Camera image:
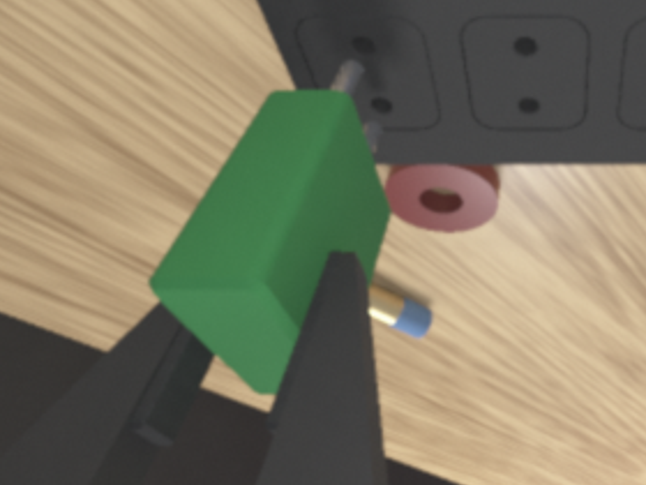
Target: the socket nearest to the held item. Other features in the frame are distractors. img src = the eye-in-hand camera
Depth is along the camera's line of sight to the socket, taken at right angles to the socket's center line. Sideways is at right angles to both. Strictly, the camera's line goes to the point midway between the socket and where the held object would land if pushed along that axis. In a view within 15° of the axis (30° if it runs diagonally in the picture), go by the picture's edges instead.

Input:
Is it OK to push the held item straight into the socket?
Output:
Yes. It's lined up and straight, so guide it straight in.
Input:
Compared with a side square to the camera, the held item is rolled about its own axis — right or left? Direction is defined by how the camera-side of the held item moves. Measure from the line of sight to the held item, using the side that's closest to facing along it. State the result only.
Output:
Left
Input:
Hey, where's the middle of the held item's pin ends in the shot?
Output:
(364, 97)
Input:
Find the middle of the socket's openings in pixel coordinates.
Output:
(372, 77)
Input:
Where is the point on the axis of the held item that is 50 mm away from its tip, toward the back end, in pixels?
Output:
(266, 323)
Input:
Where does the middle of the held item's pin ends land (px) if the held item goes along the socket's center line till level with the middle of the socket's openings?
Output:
(372, 78)
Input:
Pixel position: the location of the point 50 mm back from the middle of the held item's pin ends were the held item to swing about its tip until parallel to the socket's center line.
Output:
(266, 323)
